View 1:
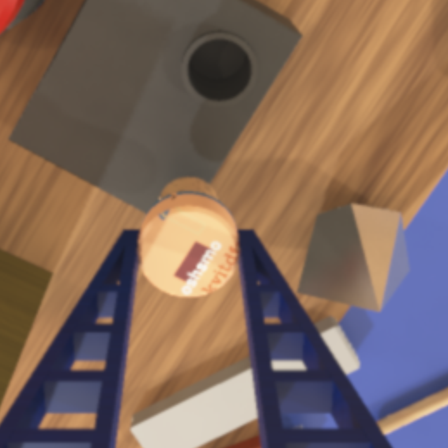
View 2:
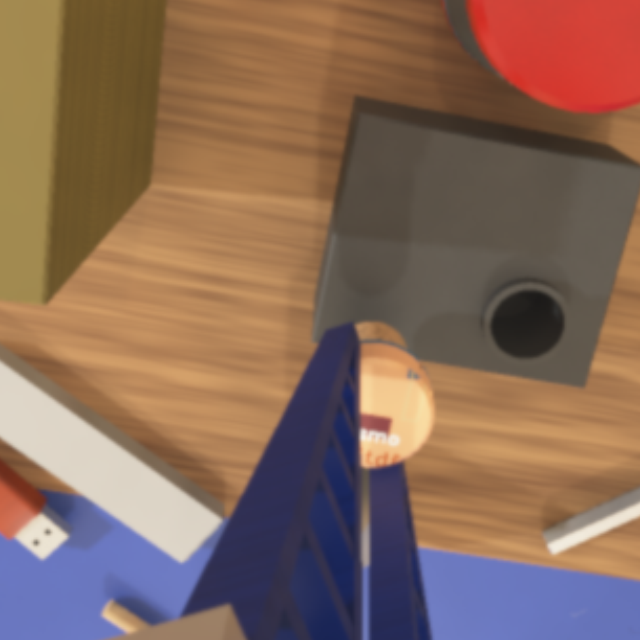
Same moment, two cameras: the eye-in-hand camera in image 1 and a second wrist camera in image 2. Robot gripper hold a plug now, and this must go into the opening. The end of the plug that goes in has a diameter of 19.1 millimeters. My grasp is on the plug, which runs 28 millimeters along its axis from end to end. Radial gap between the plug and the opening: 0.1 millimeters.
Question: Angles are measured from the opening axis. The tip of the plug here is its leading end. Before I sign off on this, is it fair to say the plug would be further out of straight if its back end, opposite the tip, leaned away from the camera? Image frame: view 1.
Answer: Yes
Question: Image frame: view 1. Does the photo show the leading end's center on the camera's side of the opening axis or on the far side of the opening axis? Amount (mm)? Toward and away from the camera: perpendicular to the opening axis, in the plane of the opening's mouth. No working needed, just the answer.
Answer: far side, 39.4 mm
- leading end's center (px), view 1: [188, 204]
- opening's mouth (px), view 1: [219, 70]
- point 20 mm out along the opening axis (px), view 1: [221, 87]
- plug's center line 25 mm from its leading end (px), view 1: [188, 248]
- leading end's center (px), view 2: [371, 354]
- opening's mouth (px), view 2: [527, 324]
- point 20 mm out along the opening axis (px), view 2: [547, 359]
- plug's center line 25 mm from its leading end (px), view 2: [372, 408]
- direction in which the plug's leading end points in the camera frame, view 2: [0.00, -0.25, 0.97]
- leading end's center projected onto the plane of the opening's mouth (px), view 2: [370, 341]
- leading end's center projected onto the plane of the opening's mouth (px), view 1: [188, 193]
